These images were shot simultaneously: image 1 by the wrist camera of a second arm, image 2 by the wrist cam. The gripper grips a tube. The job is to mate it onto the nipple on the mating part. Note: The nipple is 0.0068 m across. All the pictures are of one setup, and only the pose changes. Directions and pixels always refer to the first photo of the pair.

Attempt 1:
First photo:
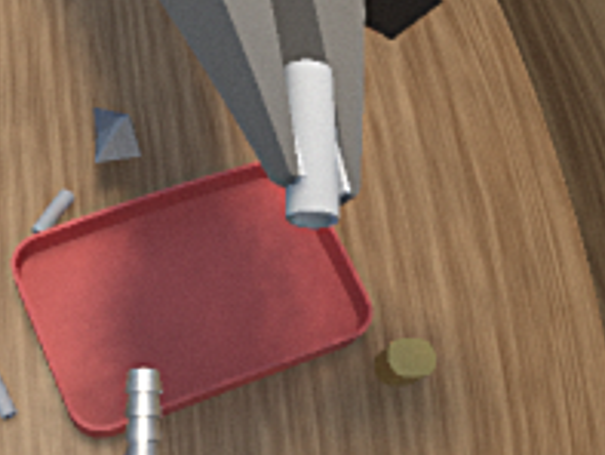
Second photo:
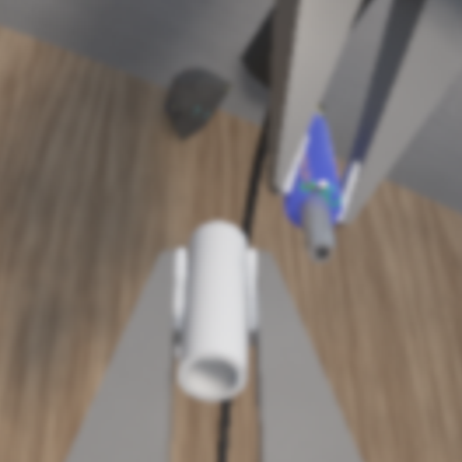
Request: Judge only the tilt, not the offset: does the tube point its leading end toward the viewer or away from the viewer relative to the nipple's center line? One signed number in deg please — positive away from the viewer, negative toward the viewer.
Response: -1
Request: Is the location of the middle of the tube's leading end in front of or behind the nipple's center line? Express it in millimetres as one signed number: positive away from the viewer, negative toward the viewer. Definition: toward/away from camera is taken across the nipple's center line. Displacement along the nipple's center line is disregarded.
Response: -4.2
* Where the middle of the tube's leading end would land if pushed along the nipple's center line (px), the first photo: [314, 371]

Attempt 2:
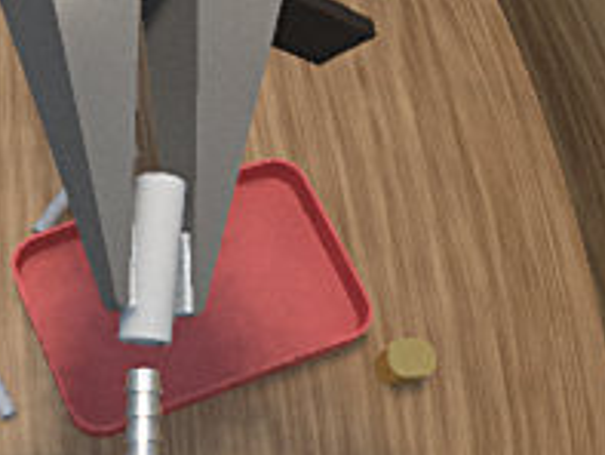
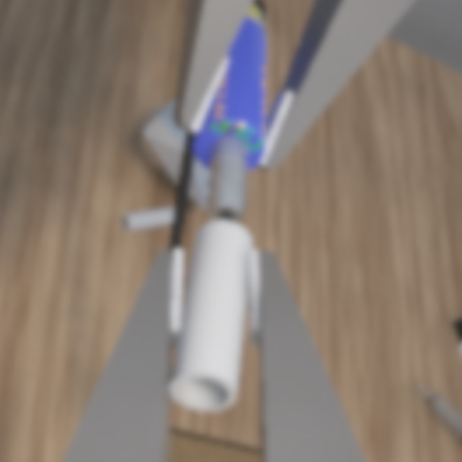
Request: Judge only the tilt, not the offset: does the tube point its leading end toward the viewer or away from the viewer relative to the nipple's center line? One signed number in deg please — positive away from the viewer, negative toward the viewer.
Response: 1
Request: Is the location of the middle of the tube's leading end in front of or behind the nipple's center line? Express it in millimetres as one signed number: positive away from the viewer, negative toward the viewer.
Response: 0.1
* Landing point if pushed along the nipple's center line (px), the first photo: [144, 370]

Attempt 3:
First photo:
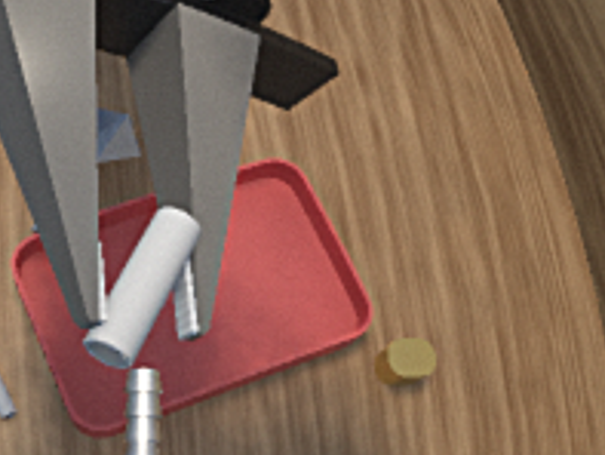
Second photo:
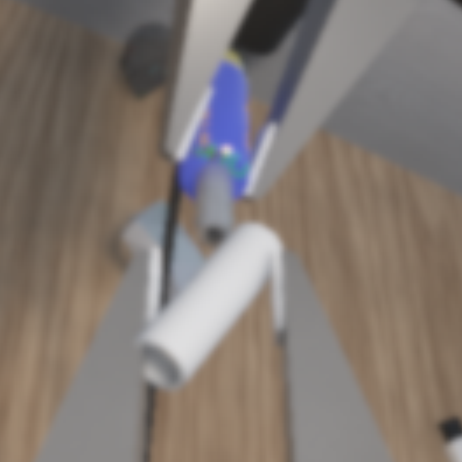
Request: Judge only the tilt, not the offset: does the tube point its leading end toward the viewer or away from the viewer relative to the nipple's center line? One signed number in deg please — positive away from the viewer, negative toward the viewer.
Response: -16
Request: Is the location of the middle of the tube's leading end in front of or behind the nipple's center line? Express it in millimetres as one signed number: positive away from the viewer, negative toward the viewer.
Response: -3.4
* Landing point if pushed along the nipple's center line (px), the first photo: [106, 367]

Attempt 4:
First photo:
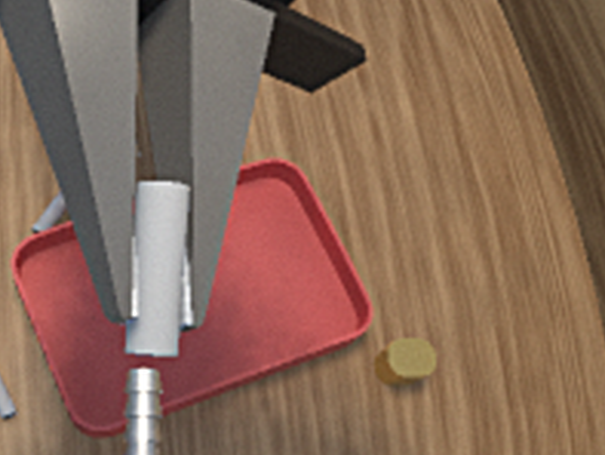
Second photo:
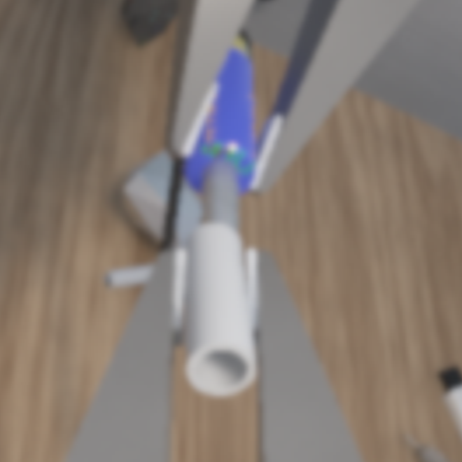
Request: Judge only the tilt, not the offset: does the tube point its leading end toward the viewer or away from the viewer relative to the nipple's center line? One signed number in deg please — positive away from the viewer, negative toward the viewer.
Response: 10
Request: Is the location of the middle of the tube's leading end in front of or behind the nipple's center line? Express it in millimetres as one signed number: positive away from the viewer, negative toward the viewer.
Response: 0.1
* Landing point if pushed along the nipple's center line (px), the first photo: [150, 370]

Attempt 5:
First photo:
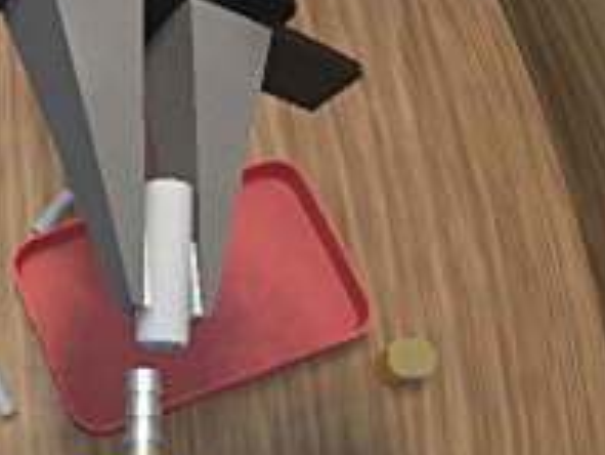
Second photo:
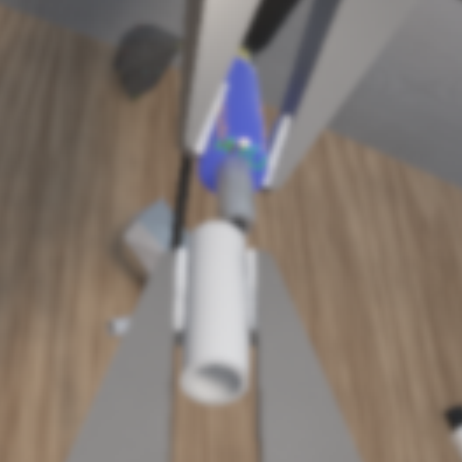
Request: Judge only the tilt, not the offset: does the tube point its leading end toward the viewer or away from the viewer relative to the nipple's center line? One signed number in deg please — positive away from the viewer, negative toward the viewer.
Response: -1
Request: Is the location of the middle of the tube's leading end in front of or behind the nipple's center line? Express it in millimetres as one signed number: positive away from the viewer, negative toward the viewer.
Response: 1.9
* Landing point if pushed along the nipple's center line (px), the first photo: [161, 372]
